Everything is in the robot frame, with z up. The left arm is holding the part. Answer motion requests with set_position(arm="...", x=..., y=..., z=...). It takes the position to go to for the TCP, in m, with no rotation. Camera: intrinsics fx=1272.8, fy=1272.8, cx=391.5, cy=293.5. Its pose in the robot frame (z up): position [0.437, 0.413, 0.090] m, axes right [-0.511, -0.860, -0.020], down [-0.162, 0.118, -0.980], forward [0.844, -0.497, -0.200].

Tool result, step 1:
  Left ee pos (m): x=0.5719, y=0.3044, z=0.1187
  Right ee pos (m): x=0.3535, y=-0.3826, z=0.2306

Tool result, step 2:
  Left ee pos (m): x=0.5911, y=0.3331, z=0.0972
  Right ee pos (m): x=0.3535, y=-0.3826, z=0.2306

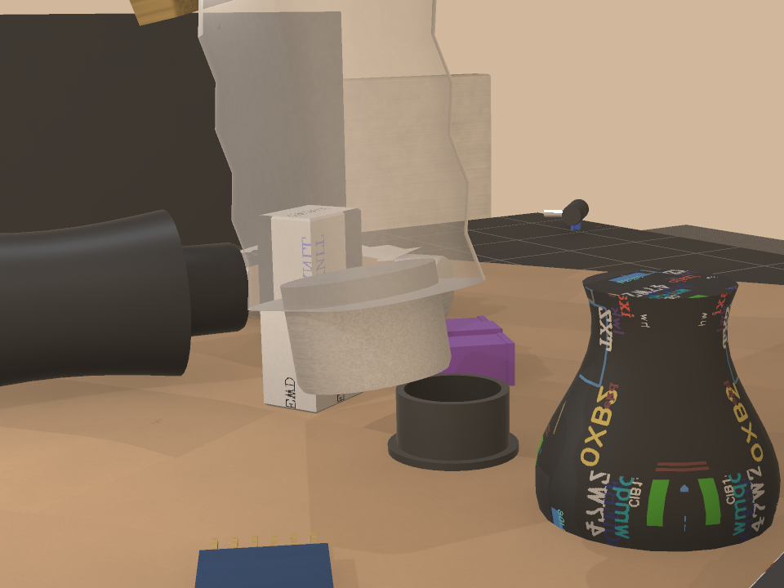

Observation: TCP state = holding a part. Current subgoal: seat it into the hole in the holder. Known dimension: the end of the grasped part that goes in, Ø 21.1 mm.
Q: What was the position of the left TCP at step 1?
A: x=0.5719, y=0.3044, z=0.1187
